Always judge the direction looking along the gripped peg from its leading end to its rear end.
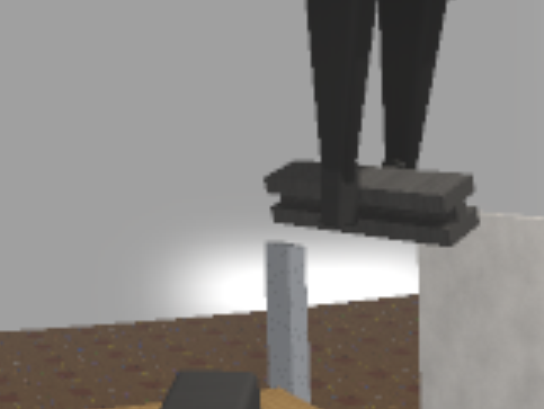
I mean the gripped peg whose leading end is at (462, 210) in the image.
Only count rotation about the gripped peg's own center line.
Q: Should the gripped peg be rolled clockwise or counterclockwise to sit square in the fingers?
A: clockwise
